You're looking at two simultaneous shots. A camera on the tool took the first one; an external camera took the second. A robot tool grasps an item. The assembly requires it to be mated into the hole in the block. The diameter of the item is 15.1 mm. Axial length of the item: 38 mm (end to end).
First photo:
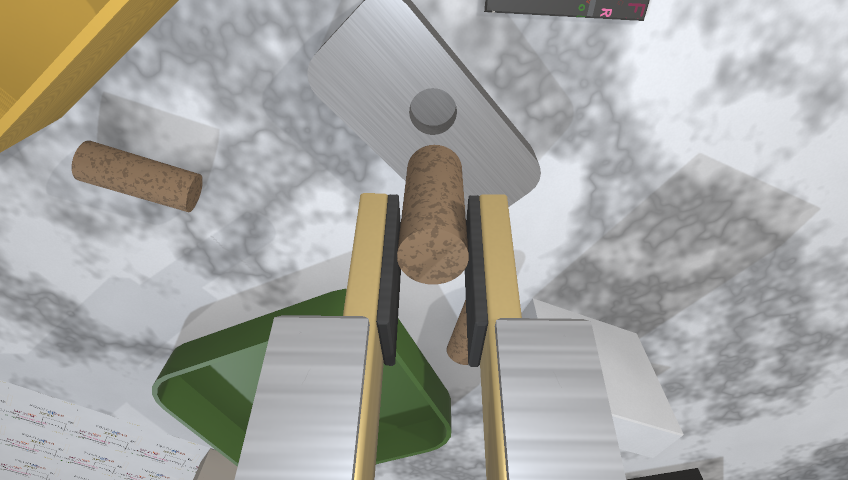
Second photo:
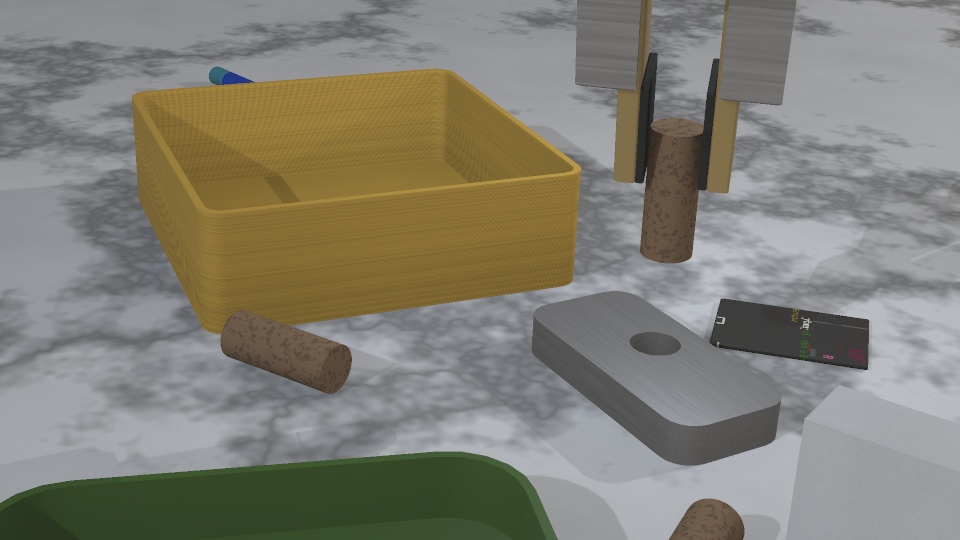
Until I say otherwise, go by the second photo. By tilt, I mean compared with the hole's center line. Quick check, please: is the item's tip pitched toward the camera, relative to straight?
No

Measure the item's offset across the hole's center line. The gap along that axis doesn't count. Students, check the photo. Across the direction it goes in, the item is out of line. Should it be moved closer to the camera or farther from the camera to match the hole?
Farther
